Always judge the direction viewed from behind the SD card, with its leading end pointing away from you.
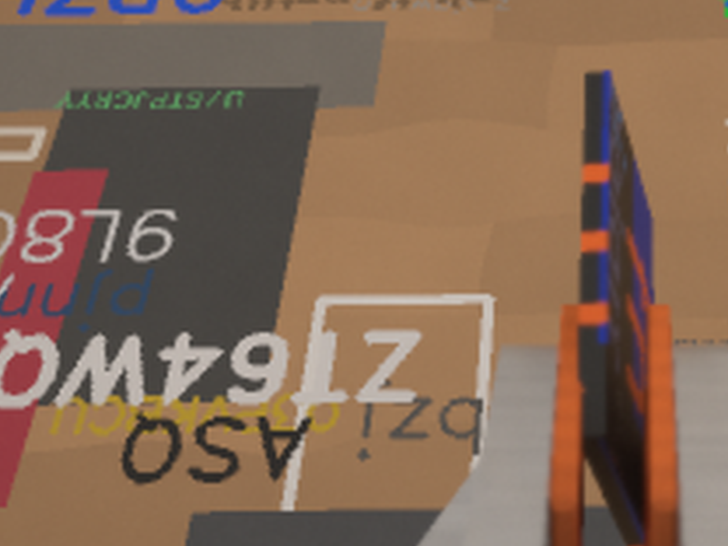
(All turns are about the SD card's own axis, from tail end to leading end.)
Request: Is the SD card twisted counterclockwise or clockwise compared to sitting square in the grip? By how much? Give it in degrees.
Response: counterclockwise, 10°

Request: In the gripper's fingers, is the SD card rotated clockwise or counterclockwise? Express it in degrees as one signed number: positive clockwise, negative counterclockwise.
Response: -10

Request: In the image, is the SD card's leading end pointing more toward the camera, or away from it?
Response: away
